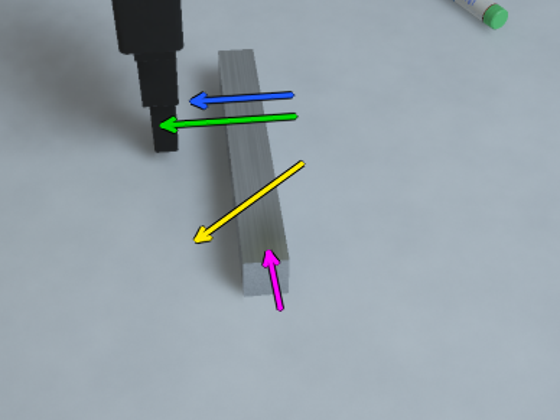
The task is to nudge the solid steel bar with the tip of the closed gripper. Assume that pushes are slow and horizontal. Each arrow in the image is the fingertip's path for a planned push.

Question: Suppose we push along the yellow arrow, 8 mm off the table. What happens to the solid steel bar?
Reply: It slides, and turns clockwise by about 25° (seen from above).
